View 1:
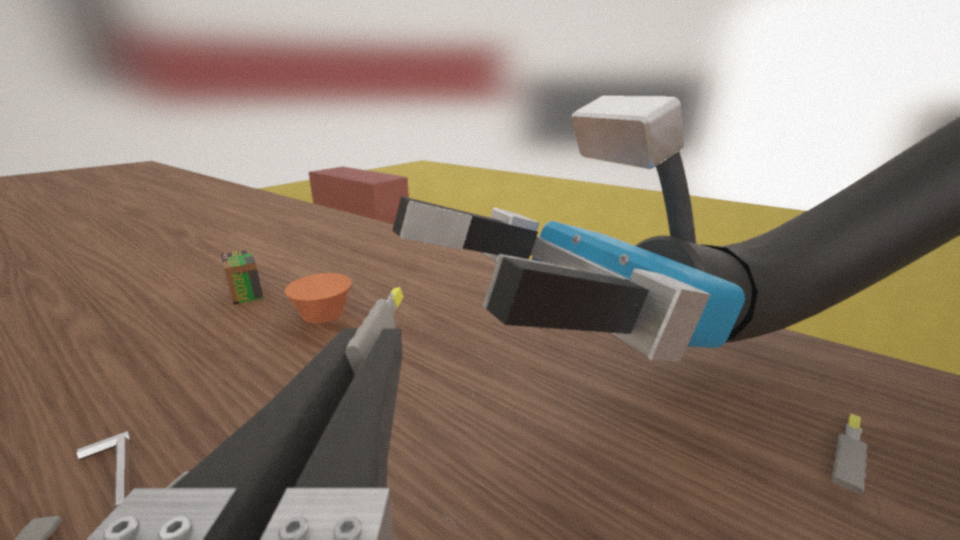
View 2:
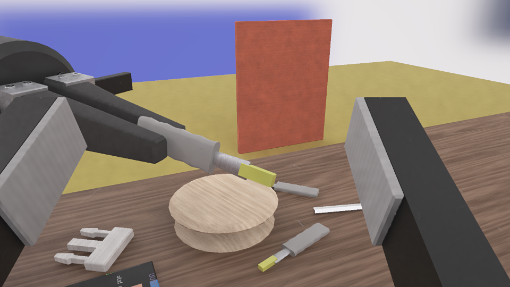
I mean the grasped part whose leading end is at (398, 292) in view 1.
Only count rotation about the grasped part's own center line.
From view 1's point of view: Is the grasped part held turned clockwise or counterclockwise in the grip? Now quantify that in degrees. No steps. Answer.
counterclockwise, 17°
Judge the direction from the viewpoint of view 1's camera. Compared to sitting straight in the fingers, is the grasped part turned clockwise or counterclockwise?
counterclockwise
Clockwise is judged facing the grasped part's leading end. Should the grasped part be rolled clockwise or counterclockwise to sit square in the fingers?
counterclockwise
